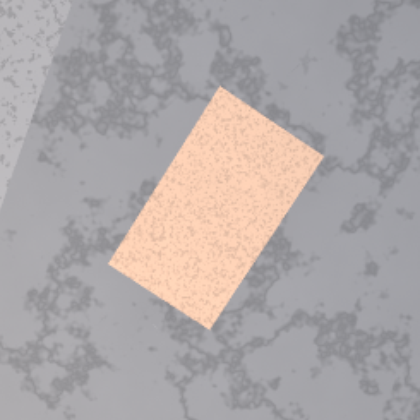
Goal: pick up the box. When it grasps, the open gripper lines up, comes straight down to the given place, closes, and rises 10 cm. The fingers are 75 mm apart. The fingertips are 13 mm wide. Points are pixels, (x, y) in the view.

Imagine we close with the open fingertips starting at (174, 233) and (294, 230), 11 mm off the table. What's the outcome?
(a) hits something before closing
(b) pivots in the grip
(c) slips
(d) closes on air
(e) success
a
